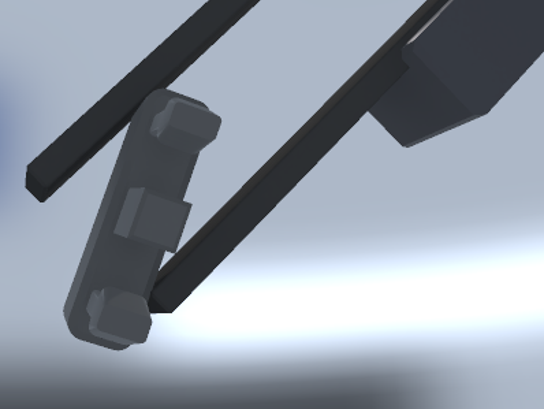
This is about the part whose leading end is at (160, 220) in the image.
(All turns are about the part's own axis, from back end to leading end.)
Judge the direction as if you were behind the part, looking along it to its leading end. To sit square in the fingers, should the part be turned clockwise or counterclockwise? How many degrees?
27° counterclockwise
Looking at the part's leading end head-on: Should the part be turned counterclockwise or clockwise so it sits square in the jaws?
clockwise
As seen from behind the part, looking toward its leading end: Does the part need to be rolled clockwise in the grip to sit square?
no
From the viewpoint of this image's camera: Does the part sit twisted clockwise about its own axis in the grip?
no
